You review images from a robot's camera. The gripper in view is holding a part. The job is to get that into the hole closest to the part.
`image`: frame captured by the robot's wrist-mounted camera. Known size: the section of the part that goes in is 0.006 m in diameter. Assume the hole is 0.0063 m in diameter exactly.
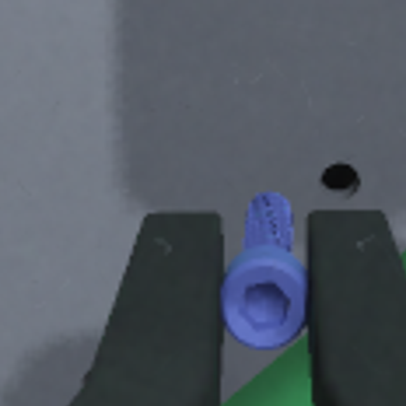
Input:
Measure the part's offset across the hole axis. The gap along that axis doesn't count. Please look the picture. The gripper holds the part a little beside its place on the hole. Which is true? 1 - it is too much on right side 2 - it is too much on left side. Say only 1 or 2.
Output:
2
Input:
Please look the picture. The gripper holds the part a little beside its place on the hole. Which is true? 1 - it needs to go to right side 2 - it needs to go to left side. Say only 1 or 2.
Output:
1
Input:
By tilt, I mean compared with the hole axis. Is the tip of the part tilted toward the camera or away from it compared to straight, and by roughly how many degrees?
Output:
Away from the camera, 7°
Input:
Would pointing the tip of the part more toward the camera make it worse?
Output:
No
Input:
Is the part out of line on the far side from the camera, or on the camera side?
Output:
On the camera side, 7.2 mm.
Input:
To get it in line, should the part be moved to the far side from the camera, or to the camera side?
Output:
To the far side from the camera, 7.2 mm.
